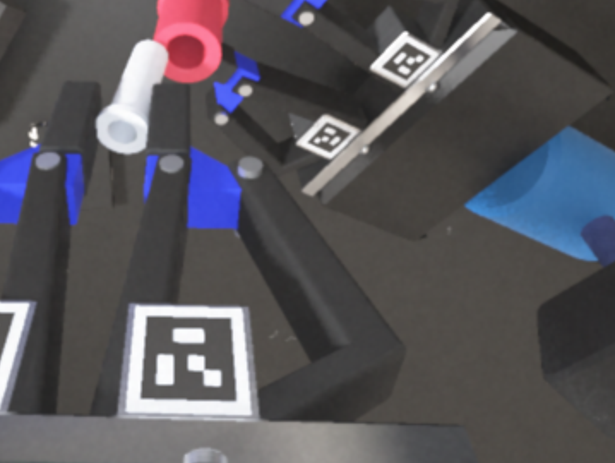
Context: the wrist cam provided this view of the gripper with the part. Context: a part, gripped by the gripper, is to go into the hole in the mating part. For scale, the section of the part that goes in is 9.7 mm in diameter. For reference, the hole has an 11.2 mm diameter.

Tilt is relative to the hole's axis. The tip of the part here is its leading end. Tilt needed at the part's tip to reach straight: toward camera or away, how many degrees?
Away, 4°
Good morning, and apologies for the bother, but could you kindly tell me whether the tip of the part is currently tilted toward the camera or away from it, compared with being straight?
Toward
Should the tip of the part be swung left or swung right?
It should be swung left.
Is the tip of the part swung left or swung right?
It's swung right.
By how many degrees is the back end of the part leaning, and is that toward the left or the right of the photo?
4°, toward the left.
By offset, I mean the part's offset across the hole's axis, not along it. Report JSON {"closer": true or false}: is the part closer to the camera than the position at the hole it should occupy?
{"closer": false}
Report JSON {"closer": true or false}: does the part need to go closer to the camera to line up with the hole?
{"closer": true}
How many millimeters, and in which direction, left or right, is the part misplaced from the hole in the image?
9.4 mm, left
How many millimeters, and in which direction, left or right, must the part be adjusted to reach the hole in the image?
9.4 mm, right
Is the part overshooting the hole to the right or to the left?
left
